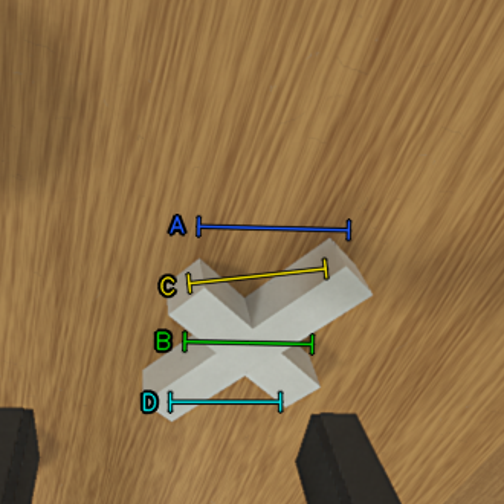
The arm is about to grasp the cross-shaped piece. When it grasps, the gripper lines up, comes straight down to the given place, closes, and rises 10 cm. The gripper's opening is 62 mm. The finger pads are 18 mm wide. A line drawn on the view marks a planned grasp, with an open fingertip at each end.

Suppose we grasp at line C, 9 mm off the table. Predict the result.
A finger hits the cross-shaped piece on the way in.
